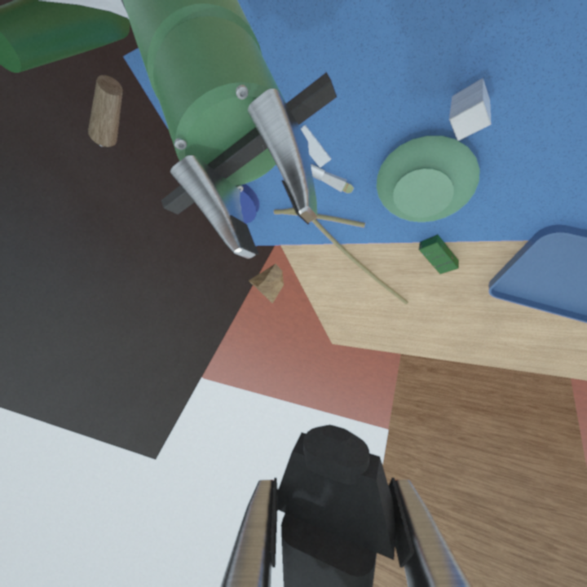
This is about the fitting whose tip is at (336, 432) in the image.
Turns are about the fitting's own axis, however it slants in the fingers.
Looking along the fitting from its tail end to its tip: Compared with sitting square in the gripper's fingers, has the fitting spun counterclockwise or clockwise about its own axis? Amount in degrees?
23° counterclockwise
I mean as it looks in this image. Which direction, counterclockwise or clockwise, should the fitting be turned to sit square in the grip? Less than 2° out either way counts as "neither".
Counterclockwise
